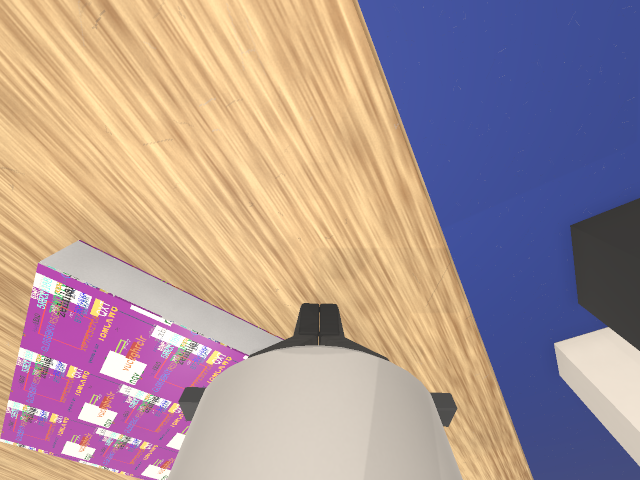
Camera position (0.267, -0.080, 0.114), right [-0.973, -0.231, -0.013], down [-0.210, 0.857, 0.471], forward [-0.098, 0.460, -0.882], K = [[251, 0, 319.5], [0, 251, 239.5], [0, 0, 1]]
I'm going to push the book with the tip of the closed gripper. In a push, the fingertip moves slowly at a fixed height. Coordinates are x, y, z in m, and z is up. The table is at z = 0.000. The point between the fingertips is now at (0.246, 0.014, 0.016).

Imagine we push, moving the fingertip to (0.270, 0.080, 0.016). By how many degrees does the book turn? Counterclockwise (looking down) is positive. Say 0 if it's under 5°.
-8
